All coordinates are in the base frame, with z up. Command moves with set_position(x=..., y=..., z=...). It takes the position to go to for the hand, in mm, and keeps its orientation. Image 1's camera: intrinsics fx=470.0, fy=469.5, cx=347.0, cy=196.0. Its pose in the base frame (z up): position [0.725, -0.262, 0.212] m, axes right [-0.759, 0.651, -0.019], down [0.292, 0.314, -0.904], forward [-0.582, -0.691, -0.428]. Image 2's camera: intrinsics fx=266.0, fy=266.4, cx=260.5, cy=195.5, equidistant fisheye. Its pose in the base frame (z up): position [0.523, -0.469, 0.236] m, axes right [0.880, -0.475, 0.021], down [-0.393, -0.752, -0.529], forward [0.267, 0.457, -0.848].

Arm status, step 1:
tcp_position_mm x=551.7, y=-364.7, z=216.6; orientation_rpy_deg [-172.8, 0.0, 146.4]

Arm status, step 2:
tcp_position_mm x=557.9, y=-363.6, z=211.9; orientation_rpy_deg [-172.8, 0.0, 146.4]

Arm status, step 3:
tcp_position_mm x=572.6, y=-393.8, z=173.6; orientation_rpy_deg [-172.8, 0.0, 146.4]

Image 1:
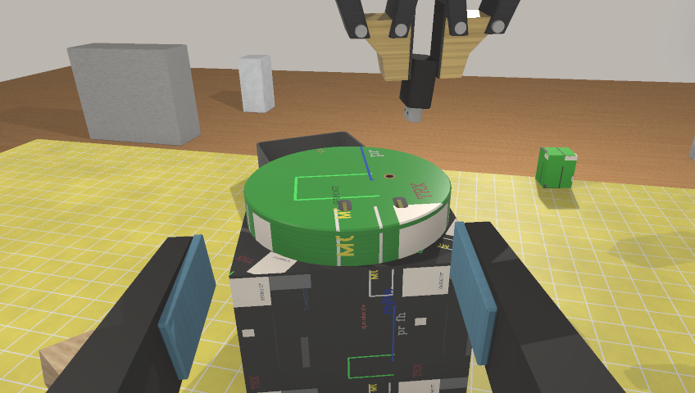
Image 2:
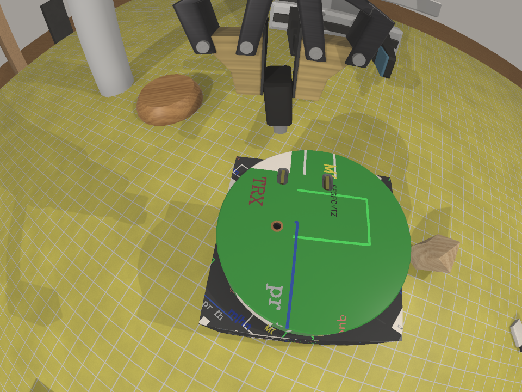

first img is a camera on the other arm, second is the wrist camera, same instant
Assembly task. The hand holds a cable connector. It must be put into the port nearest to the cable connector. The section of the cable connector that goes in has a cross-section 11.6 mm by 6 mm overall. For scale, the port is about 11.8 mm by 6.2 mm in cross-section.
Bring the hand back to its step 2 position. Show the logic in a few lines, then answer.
Now at x=572.6, y=-393.8, z=173.6
Move by x=-14.7, y=30.2, z=38.3
x: 572.6 - 14.7 = 557.9
y: -393.8 + 30.2 = -363.6
z: 173.6 + 38.3 = 211.9
=> set_position(x=557.9, y=-363.6, z=211.9)
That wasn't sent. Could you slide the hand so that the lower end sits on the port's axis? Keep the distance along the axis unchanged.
set_position(x=576.9, y=-395.0, z=173.6)
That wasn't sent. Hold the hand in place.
set_position(x=572.6, y=-393.8, z=173.6)
